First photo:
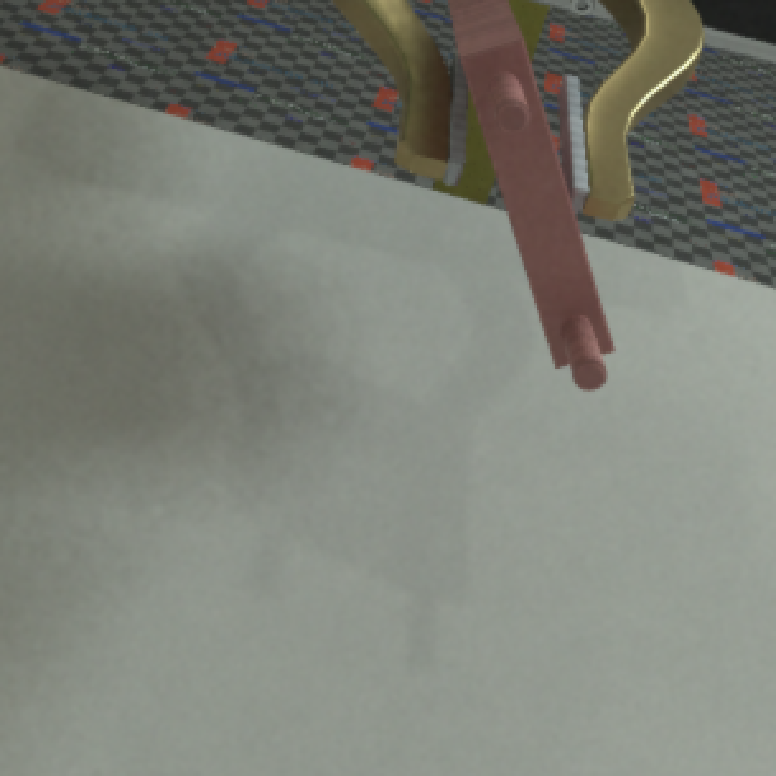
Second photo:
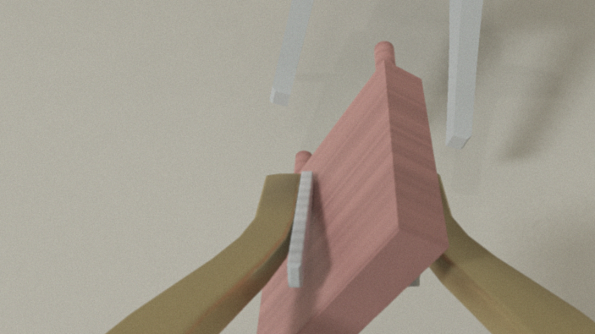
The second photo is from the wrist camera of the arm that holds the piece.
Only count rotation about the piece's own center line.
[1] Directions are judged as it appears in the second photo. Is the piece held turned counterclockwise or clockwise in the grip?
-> Clockwise
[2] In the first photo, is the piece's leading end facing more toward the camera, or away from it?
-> Toward
